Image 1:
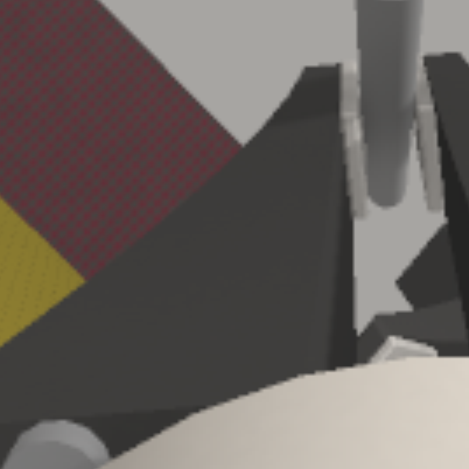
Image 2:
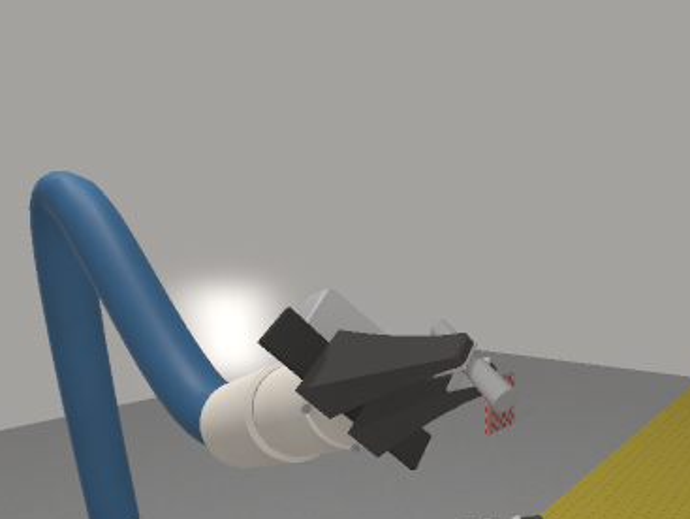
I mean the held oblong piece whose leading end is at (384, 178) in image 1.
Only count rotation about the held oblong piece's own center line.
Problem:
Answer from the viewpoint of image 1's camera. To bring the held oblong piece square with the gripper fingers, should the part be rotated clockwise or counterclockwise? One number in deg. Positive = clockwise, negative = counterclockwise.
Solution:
2.5
